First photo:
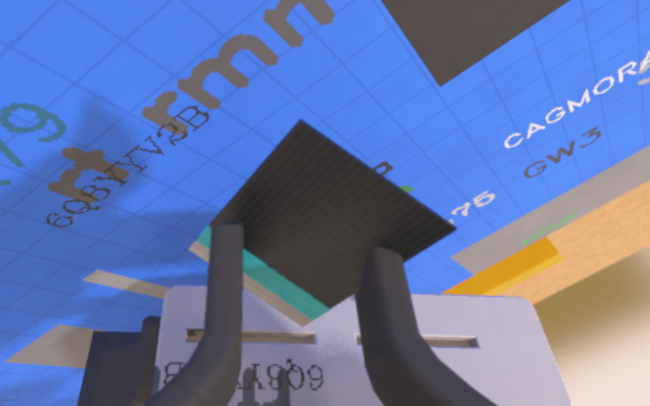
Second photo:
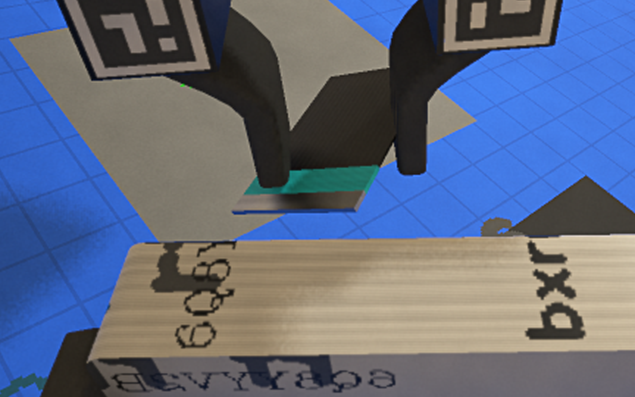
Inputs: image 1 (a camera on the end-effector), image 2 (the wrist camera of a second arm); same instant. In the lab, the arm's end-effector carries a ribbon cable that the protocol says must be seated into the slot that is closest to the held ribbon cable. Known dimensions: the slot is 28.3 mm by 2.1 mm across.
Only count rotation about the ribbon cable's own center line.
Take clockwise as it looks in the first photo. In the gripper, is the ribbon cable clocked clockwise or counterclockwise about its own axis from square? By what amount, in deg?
23° clockwise
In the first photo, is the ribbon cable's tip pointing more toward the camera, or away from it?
away
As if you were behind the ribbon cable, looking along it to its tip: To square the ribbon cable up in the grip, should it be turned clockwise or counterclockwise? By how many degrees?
23° counterclockwise
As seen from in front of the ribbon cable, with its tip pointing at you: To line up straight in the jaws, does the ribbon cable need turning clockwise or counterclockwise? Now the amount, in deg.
23° clockwise
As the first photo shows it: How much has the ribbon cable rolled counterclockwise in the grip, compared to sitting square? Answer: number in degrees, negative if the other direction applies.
-23
